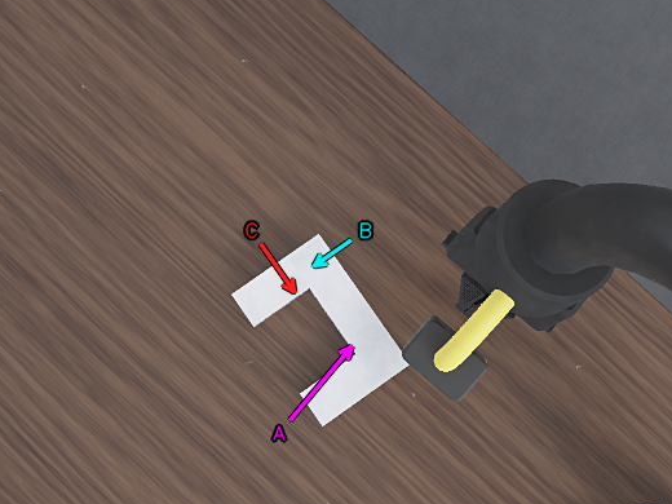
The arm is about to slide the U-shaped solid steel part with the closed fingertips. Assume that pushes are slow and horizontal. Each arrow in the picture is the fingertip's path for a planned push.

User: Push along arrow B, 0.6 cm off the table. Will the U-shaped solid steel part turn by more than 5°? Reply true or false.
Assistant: true
